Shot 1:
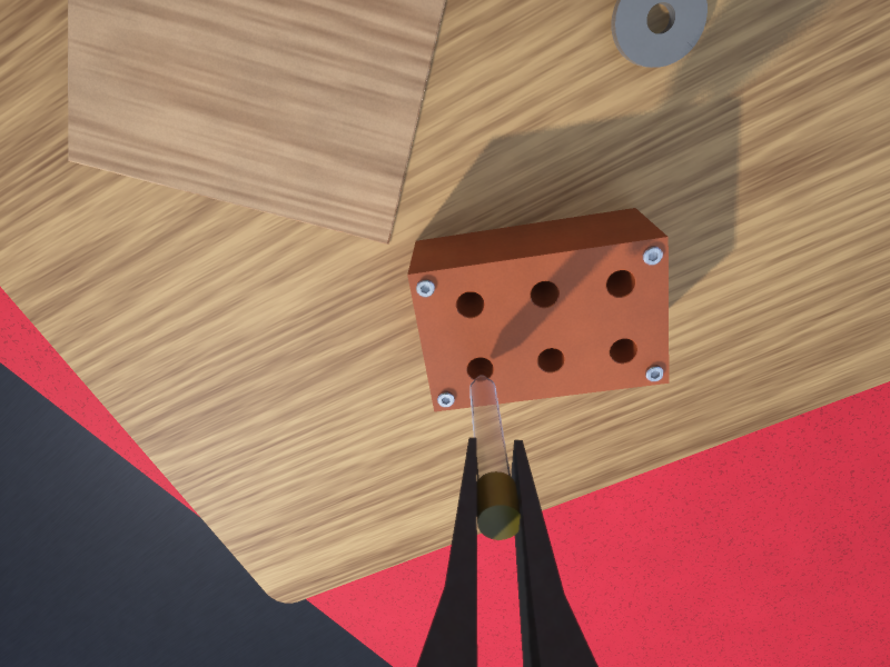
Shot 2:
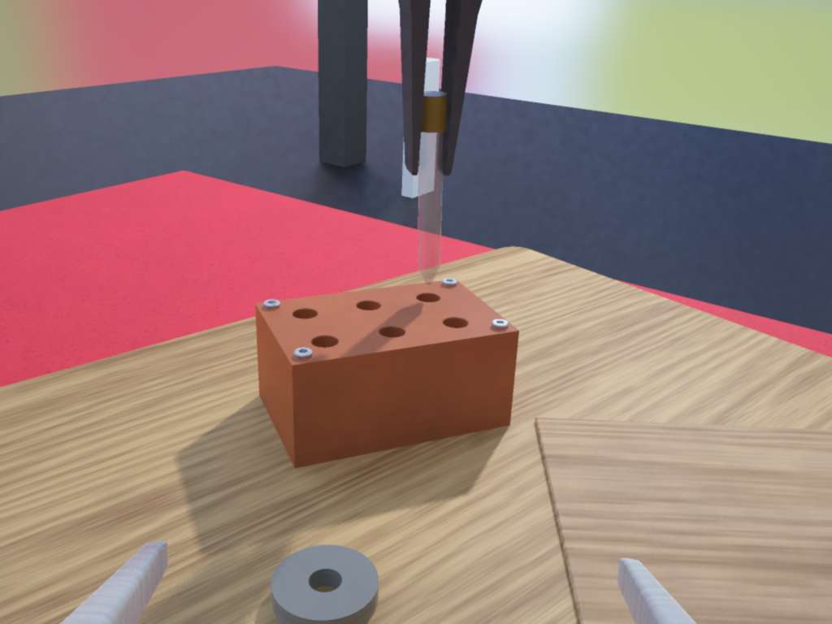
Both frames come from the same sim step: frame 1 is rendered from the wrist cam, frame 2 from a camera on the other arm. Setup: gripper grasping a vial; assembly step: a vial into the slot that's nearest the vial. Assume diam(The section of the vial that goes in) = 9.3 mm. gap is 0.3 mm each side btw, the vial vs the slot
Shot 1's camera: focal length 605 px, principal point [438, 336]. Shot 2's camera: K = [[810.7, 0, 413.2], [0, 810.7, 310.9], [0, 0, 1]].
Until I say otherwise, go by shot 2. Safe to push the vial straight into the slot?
Yes. It's lined up and straight, so guide it straight in.
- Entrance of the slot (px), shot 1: [480, 369]
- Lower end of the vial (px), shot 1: [481, 377]
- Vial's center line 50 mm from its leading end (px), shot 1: [491, 459]
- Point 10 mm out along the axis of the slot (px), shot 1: [481, 382]
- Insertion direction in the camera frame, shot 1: [0.03, -0.42, 0.90]
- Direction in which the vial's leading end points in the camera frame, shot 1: [0.00, -0.41, 0.91]
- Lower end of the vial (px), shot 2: [428, 283]
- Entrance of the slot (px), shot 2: [428, 297]
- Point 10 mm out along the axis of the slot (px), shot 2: [429, 275]
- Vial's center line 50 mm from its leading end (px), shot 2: [430, 164]
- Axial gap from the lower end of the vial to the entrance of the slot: 6 mm
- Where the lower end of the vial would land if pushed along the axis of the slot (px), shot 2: [427, 297]
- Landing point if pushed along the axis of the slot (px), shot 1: [480, 369]
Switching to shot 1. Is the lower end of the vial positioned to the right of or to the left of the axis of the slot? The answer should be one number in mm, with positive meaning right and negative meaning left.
0
